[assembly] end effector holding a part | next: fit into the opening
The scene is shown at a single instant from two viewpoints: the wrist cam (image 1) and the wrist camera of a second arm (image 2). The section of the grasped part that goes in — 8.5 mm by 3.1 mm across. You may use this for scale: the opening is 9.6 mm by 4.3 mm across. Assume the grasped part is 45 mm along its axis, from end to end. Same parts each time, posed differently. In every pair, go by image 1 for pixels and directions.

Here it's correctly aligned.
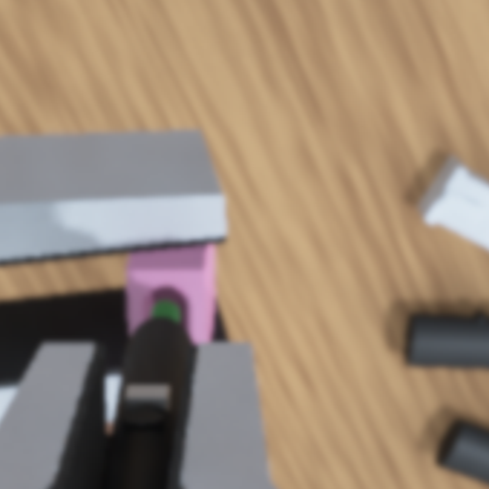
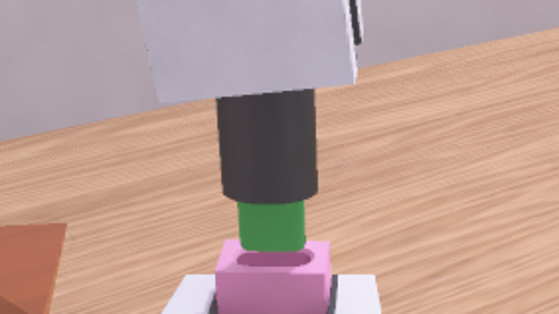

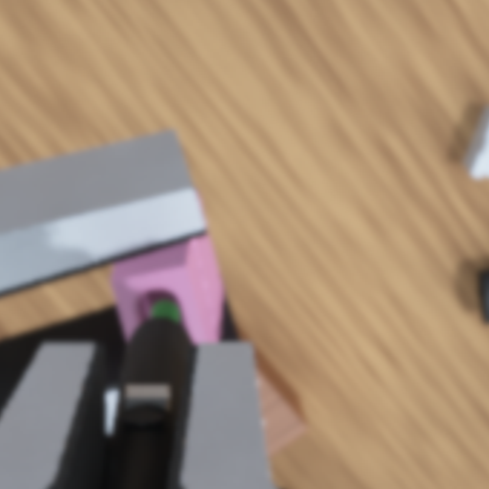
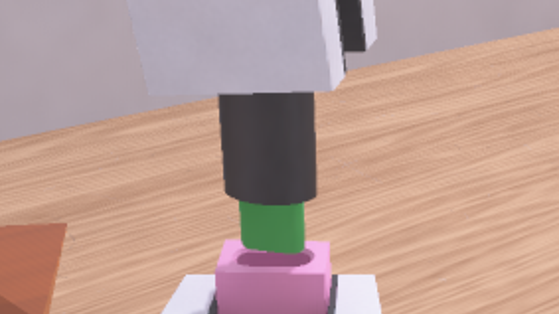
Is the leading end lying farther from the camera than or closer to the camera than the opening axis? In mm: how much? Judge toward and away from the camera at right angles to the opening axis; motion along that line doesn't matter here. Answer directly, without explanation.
0 mm

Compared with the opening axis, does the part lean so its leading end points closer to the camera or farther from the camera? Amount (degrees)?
0°

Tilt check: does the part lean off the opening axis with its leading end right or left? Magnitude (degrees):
0°

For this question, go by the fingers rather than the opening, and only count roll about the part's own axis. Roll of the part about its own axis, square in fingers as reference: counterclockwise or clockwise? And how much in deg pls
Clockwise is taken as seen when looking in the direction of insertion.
0°

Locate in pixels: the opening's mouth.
[163, 329]

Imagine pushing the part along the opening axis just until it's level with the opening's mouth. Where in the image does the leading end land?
[167, 329]

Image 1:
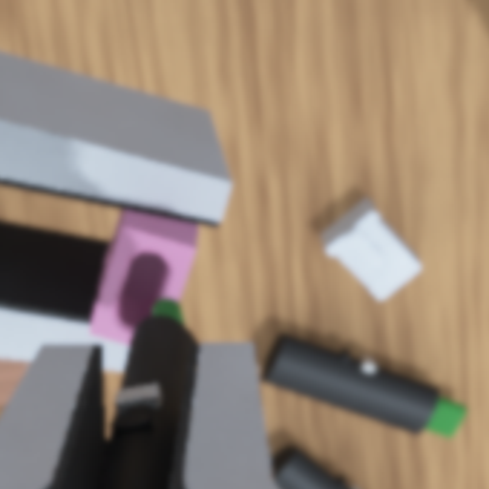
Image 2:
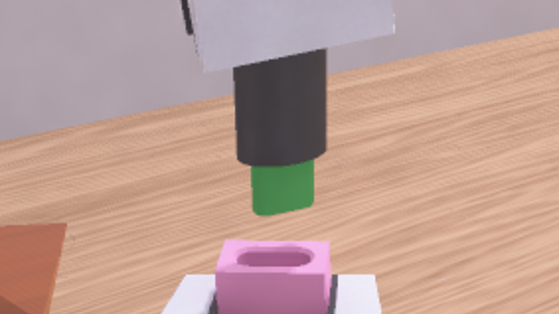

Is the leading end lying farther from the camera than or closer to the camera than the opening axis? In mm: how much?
2 mm farther

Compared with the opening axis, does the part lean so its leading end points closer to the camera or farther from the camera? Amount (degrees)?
1° closer

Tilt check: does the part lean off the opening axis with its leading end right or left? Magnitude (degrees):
1° right

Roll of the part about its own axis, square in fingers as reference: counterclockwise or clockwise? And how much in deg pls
11° counterclockwise

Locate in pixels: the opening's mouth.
[141, 291]

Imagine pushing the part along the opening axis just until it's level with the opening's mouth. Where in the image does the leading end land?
[176, 310]

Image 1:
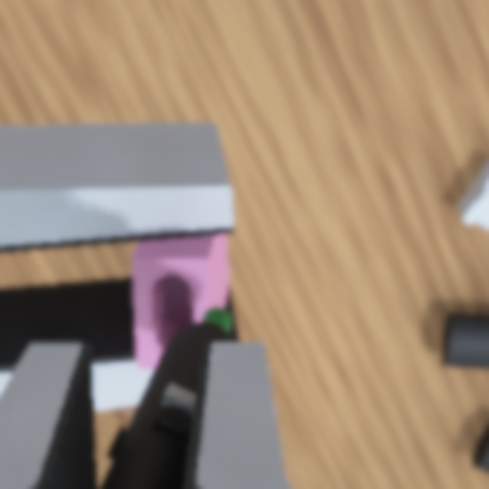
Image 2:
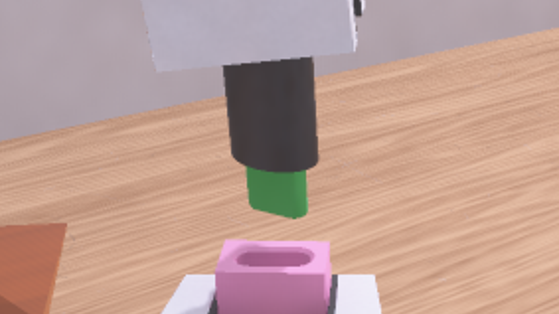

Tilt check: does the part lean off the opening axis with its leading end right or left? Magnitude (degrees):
5° right

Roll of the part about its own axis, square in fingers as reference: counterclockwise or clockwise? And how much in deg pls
24° clockwise

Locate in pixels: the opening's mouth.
[172, 315]

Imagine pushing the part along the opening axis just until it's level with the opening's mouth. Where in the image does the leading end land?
[212, 319]
